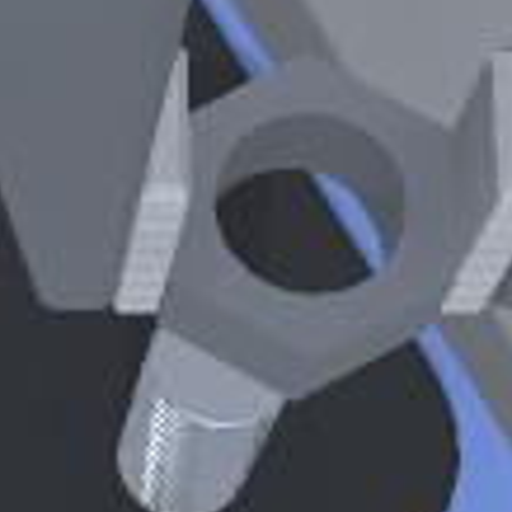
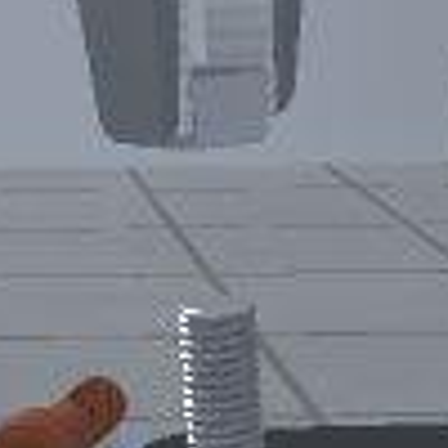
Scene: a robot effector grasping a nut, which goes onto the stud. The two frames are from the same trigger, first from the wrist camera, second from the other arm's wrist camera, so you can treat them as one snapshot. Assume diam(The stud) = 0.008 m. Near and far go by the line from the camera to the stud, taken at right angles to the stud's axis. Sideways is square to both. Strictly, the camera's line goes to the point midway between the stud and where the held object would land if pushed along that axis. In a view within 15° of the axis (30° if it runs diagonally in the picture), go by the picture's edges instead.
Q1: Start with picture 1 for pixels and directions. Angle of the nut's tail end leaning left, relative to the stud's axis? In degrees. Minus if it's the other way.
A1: 1
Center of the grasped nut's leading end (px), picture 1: [290, 254]
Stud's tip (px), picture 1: [225, 357]
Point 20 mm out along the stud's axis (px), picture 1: [278, 232]
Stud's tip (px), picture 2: [216, 302]
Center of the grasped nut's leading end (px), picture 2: [200, 140]
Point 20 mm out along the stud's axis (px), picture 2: [204, 107]
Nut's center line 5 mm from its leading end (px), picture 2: [198, 89]
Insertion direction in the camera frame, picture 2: [0.09, 0.97, 0.20]
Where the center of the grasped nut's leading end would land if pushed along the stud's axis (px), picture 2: [211, 305]
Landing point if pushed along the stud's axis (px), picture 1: [244, 357]
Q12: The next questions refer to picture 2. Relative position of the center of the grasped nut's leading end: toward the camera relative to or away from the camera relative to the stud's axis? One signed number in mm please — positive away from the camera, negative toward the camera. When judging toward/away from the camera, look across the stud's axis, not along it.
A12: -0.8
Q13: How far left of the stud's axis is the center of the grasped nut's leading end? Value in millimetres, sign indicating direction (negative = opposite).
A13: 0.6
